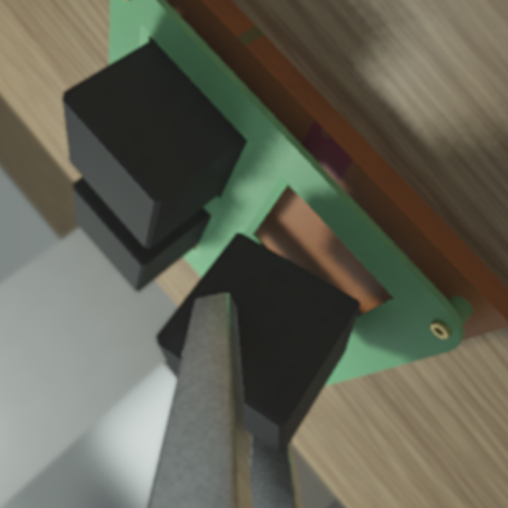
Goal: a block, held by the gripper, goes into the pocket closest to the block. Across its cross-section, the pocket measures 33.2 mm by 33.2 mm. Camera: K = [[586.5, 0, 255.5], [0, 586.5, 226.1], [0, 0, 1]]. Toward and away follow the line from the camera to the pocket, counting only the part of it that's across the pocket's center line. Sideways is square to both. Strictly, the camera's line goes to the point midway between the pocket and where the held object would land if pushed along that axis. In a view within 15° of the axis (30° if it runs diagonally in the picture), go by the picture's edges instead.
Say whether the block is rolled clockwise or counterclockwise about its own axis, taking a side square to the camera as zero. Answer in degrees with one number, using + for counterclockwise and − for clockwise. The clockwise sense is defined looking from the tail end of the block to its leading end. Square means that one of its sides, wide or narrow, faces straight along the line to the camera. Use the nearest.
12

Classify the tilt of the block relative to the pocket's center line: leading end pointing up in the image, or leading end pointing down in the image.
up

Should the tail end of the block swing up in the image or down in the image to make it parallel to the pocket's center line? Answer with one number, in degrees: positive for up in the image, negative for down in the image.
11

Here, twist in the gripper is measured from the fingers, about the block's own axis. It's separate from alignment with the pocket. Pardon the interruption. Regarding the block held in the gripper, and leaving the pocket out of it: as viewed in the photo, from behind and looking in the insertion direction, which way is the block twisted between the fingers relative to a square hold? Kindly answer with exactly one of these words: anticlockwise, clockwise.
clockwise

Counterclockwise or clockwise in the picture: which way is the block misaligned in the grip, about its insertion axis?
clockwise

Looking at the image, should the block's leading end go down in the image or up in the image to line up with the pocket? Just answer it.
up

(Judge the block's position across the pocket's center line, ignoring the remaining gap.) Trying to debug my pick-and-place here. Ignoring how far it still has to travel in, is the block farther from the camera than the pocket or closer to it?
Farther

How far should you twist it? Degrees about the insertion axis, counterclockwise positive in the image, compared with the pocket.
-18
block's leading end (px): [296, 292]
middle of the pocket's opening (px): [312, 264]
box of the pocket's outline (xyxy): [250, 185, 391, 329]
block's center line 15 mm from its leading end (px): [261, 343]
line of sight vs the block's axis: 69°
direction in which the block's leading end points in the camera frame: [0.56, -0.73, 0.40]
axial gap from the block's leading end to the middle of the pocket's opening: 0.68 cm
